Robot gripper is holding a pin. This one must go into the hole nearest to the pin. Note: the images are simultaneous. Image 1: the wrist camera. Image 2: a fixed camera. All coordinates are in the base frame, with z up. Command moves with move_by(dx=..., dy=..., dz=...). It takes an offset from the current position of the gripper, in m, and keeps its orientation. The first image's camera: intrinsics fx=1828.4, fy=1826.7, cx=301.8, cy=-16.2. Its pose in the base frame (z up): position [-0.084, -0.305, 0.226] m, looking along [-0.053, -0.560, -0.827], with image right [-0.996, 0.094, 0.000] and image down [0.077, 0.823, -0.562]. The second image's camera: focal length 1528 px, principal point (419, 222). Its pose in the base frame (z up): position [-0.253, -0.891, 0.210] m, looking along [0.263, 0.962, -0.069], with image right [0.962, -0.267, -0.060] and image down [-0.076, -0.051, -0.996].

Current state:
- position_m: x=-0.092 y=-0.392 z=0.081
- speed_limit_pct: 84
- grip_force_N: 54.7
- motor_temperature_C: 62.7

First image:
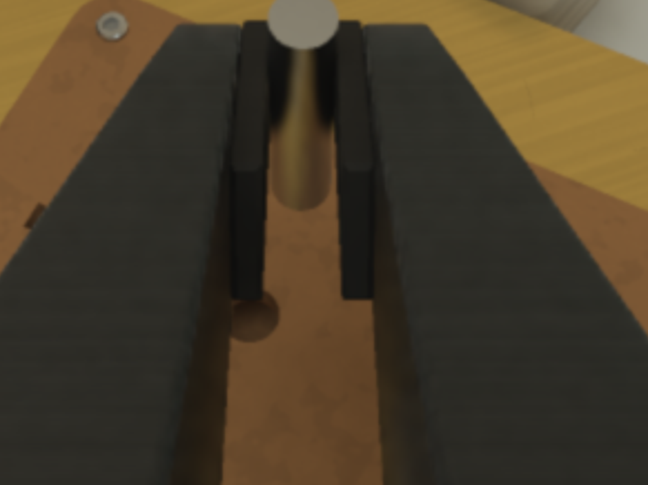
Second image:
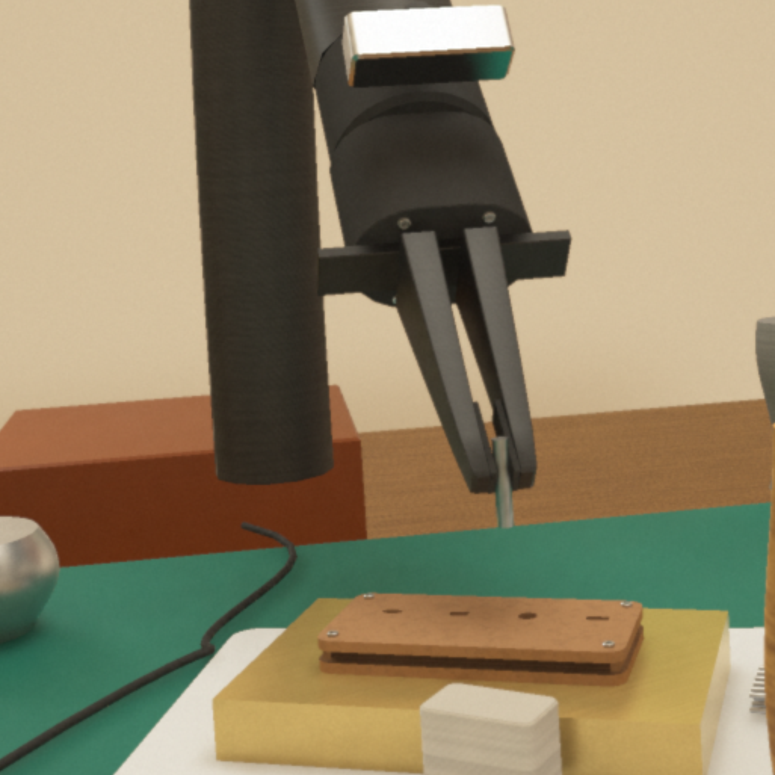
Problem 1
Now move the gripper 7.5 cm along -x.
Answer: move_by(dx=-0.075, dy=0.000, dz=0.000)
